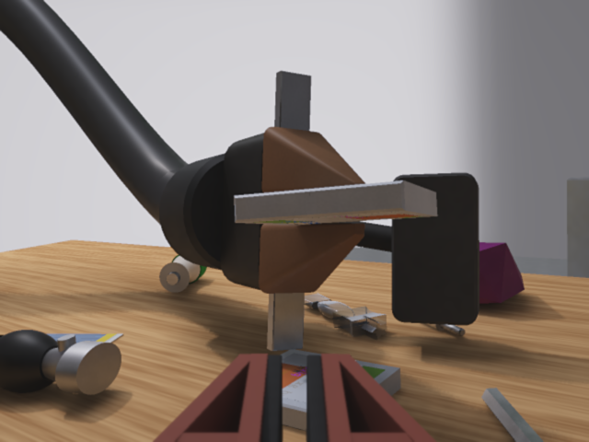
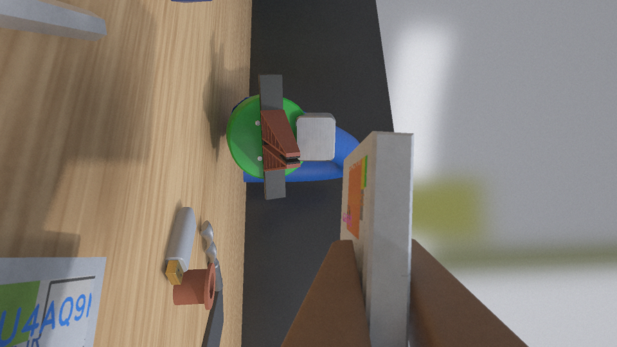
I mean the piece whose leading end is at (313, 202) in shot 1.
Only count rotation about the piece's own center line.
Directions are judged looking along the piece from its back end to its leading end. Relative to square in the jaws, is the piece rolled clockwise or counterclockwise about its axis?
clockwise
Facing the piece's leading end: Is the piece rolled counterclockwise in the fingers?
yes
